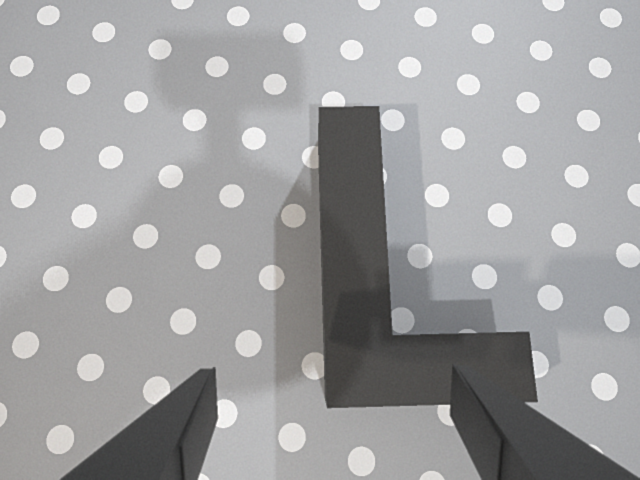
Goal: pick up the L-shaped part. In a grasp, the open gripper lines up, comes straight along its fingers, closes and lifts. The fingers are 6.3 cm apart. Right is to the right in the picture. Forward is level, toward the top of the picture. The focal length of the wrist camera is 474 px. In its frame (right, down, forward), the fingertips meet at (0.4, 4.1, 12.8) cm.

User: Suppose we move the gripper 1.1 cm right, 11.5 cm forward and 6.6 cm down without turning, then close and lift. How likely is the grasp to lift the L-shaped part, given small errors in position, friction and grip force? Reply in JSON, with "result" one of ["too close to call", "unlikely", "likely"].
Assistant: {"result": "likely"}

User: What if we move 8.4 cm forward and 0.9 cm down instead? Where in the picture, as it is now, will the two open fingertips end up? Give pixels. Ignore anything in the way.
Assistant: (235, 122) and (427, 121)

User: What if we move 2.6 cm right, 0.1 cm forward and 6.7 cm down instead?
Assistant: (314, 373) and (467, 371)

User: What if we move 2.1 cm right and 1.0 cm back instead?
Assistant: (293, 432) and (529, 429)

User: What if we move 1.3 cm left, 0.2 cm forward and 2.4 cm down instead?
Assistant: (191, 378) and (388, 376)
